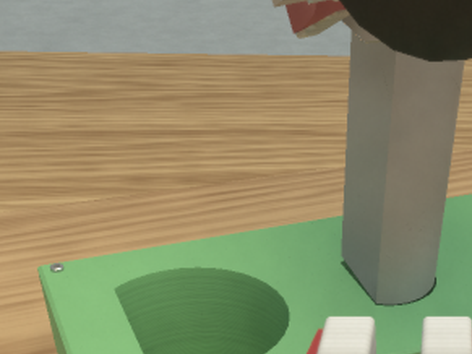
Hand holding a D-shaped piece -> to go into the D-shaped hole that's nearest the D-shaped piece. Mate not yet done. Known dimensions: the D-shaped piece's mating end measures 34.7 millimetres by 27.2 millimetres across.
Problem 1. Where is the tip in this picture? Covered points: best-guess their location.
(384, 273)

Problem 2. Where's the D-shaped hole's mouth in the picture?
(384, 277)

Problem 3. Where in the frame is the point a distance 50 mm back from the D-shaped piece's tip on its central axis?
(396, 137)

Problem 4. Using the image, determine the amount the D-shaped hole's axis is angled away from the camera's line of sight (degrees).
59.0°

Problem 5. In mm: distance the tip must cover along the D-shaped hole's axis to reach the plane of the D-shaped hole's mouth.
2 mm

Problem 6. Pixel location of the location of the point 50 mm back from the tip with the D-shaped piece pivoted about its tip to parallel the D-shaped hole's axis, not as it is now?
(391, 131)

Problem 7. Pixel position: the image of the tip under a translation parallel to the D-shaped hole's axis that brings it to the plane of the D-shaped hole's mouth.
(384, 277)

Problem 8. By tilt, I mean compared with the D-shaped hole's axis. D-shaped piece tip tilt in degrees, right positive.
-1.9

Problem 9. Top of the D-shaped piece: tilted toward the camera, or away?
Toward

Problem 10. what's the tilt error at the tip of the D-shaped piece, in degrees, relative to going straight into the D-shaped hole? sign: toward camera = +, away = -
-4.8°

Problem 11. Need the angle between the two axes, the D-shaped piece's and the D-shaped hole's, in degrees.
5.2°
